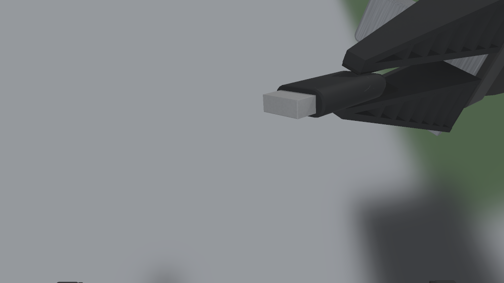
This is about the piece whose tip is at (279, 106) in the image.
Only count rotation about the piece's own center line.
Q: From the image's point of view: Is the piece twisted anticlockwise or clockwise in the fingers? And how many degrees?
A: 23 degrees anticlockwise
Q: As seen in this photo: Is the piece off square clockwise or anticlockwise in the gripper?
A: anticlockwise
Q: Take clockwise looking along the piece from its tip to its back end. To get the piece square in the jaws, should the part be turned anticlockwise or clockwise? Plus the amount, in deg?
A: 23 degrees clockwise
